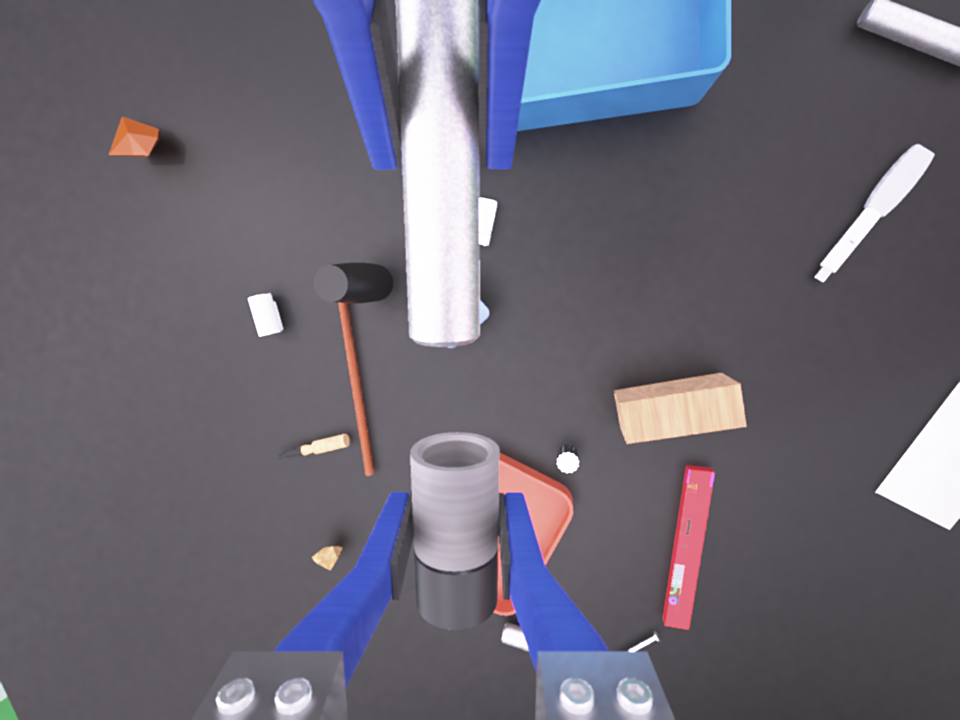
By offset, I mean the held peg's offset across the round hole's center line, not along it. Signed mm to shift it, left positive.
-2 mm

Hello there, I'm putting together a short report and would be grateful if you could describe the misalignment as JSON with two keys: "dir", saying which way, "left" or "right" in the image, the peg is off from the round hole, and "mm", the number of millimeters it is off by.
{"dir": "left", "mm": 2}

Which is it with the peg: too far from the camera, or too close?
Too close to the camera, 3 mm.

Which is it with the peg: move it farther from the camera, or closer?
Move it farther from the camera, 3 mm.
